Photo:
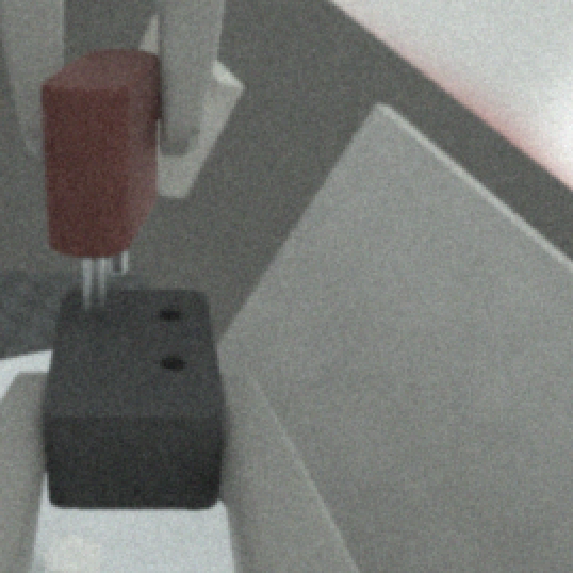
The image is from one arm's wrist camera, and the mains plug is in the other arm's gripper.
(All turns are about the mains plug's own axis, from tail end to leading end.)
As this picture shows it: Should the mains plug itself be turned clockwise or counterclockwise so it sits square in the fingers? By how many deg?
15 degrees counterclockwise
